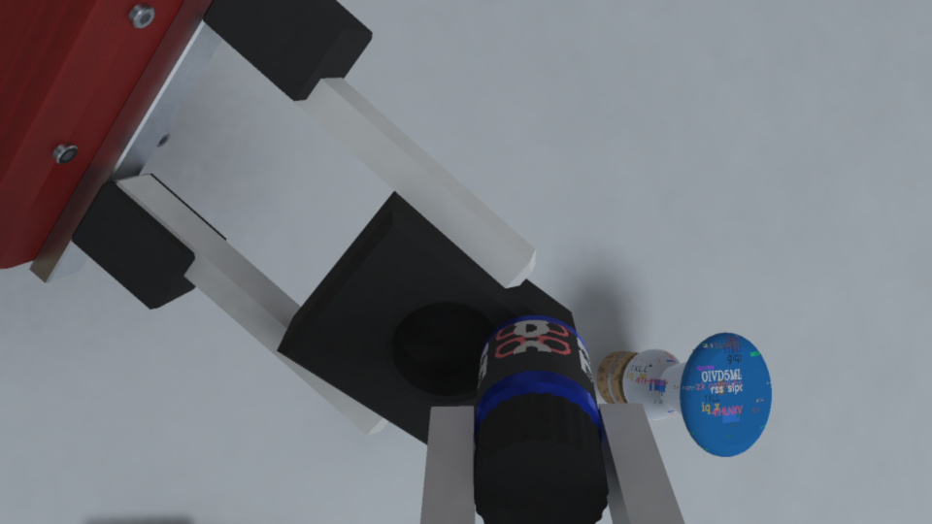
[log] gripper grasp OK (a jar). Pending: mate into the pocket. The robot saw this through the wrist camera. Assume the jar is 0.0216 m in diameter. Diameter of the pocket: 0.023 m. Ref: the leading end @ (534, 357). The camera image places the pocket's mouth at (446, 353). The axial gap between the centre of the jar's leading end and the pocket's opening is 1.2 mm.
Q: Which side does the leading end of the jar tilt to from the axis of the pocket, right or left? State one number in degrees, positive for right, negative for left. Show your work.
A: Leading end at (534, 357)
30 mm back along its center line: (537, 454)
If it were straight, that would be at (548, 460)
The difference has a component of 10.9 px left
At about 6.15 px/mm, that's 10.9 / 6.15 = 1.8 mm
Its tail end leans asin(1.8 / 30) = 3° that way, so its leading end points right
So: 3
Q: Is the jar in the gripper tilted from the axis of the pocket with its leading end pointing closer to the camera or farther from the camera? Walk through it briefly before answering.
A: If it were straight, the jar would be seen about 34° from end-on
It's seen about 31° from end-on
Its tail end leans 34 - 31 = 3° closer to the camera, so its leading end points farther from the camera
So: Farther
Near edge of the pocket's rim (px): (442, 305)
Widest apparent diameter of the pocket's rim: 112 px
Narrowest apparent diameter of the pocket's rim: 93 px
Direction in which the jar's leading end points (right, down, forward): [0.08, -0.39, 0.92]
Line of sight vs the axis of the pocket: 34°
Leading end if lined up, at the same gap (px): (446, 357)
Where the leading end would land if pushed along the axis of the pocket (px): (533, 354)
